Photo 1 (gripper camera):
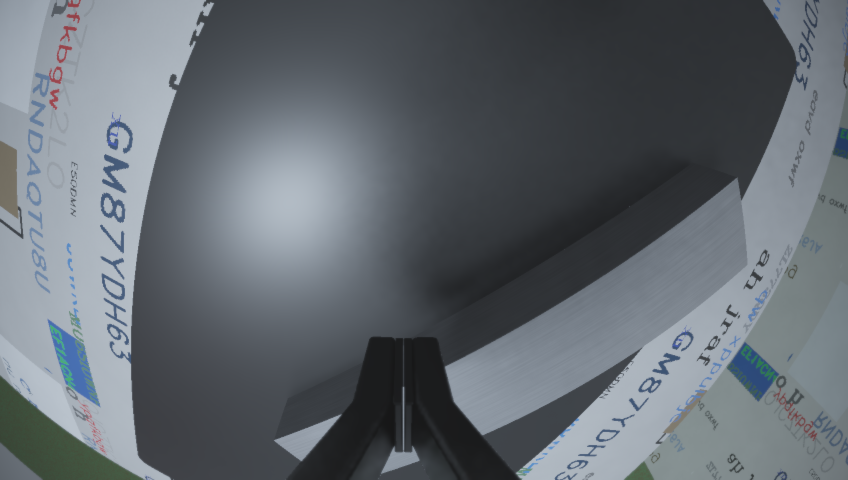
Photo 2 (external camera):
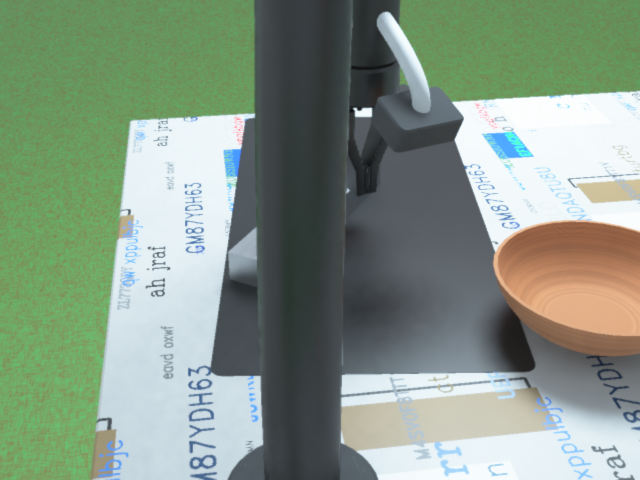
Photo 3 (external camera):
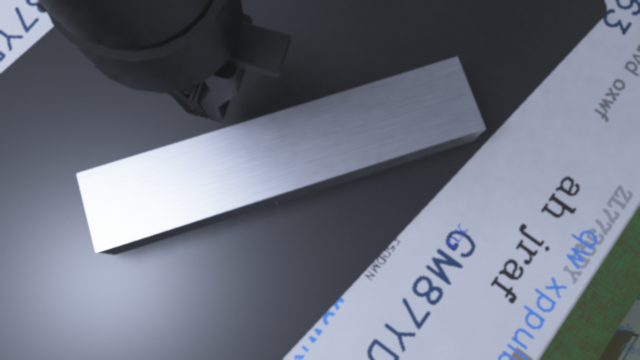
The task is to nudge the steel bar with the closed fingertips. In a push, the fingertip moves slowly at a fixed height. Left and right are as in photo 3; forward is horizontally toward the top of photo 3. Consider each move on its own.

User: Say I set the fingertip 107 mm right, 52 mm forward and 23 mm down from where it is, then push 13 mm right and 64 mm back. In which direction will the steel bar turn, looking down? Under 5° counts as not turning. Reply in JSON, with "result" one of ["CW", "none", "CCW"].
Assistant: {"result": "CW"}

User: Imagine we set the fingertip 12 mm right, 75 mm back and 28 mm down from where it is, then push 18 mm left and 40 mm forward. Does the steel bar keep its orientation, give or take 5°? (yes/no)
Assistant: no

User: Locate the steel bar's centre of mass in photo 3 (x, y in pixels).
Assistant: (284, 156)

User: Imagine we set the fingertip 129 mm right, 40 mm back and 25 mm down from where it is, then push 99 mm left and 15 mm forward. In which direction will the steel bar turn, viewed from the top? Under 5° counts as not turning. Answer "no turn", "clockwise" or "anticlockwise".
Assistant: anticlockwise

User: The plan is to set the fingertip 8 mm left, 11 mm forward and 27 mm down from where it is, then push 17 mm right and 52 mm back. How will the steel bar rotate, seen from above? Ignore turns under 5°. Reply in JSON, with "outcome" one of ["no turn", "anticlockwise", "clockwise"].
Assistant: {"outcome": "anticlockwise"}

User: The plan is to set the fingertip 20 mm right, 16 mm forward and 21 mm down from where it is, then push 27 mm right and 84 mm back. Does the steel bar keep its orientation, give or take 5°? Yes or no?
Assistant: No

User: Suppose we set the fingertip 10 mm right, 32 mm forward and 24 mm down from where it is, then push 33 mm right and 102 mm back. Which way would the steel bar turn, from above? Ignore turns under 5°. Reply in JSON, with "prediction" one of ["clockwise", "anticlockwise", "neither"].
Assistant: {"prediction": "anticlockwise"}

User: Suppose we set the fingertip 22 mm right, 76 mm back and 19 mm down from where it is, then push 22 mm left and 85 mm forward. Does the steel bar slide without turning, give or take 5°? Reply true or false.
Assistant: false
